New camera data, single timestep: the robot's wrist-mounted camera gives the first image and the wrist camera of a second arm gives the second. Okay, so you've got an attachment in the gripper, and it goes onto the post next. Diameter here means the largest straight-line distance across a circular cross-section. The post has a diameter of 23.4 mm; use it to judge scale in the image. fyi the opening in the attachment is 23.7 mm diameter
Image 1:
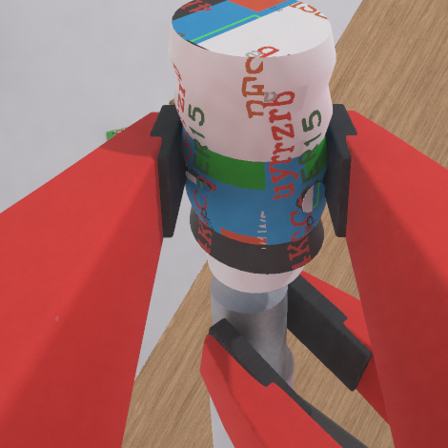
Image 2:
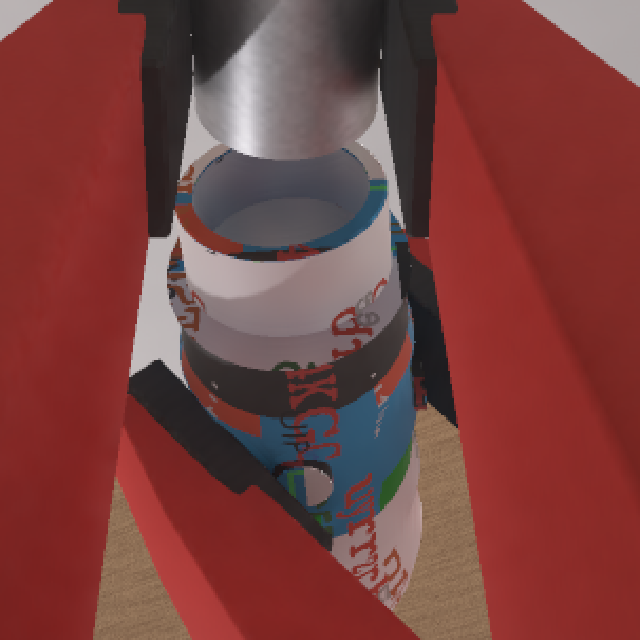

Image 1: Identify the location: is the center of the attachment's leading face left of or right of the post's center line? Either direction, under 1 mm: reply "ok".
Right
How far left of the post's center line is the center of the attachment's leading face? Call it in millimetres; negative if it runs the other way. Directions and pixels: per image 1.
-2.4
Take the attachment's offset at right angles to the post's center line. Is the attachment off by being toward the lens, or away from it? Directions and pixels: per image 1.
Toward the lens, 1.5 mm.
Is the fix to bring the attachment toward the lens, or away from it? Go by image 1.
Away from the lens, 1.5 mm.
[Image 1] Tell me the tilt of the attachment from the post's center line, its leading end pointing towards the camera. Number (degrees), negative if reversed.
-7
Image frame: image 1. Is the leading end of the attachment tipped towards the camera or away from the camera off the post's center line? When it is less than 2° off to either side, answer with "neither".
Away
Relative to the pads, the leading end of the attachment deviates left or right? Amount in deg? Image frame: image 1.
Right, 1°
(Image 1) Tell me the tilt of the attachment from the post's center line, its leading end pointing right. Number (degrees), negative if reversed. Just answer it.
+1
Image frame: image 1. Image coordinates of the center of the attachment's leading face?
x=256, y=254
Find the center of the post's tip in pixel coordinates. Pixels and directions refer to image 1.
x=248, y=284
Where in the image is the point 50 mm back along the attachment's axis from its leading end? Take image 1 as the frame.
x=251, y=108
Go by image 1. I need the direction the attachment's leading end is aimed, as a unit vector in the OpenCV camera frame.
[0.04, 0.81, 0.58]
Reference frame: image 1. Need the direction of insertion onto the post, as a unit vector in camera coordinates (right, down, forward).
[0.02, 0.88, 0.48]
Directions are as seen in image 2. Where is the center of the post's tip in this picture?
x=286, y=100
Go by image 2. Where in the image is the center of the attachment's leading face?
x=280, y=187
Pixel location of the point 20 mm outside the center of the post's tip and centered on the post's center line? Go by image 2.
x=285, y=214
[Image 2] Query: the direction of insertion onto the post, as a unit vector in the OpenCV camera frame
[0.00, -0.81, -0.58]
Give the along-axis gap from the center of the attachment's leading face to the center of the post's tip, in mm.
12.6 mm
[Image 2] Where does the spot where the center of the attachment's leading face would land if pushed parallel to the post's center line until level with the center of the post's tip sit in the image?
x=280, y=113
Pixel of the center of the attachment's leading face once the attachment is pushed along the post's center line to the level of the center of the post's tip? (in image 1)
x=256, y=287
